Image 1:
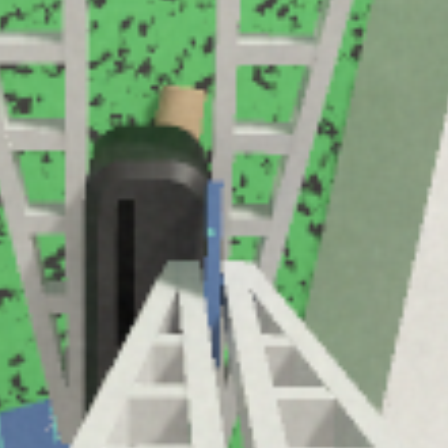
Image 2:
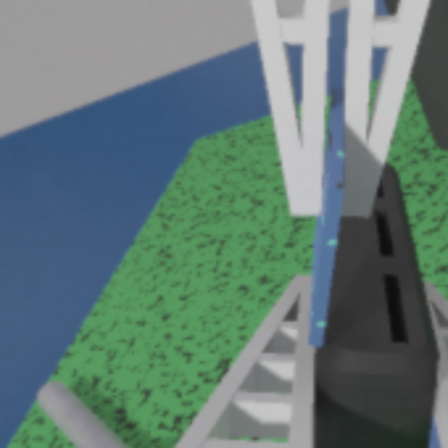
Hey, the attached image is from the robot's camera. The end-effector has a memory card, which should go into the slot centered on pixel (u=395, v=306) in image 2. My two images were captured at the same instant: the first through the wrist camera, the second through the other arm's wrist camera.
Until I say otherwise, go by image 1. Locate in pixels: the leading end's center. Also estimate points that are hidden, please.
(212, 263)
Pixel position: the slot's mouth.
(125, 274)
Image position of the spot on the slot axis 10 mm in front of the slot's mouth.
(124, 298)
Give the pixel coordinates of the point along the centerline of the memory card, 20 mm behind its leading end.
(212, 269)
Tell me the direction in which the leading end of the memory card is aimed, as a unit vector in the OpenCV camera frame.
[0.09, 0.03, 1.00]
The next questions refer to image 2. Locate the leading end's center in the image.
(317, 292)
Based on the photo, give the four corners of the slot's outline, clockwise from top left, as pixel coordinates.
(382, 274), (397, 274), (409, 343), (391, 342)
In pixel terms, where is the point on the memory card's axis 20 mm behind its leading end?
(329, 198)
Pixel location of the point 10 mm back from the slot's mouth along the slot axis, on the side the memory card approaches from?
(399, 252)
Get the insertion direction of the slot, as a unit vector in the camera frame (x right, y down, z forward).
[-0.03, 0.92, 0.40]
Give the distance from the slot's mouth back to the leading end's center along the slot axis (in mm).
3.8
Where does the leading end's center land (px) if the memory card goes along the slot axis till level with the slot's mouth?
(316, 312)
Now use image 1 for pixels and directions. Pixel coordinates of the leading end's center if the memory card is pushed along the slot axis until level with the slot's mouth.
(211, 254)
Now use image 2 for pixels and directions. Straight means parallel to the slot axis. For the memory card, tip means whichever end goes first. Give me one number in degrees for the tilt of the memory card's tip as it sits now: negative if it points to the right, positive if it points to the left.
+4°
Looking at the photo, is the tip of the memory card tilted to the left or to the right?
To the left.
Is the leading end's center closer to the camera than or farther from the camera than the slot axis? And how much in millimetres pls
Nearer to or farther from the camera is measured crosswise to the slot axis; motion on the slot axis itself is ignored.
4.3 mm closer
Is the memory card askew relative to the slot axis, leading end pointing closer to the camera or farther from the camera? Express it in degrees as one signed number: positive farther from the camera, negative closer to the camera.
+17
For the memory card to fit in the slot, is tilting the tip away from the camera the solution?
No
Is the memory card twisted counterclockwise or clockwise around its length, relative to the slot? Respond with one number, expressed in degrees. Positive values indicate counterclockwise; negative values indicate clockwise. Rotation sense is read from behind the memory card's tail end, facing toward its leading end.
0
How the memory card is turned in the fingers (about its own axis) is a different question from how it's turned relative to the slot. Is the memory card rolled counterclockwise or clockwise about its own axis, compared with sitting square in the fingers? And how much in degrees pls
1° clockwise
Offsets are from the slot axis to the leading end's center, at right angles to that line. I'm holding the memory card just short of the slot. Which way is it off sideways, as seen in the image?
Left.
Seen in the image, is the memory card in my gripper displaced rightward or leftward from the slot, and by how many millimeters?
Leftward, 13.2 mm
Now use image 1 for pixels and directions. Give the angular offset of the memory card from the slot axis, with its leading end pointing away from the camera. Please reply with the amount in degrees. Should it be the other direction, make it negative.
+18
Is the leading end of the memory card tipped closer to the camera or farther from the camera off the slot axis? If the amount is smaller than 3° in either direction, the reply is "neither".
farther
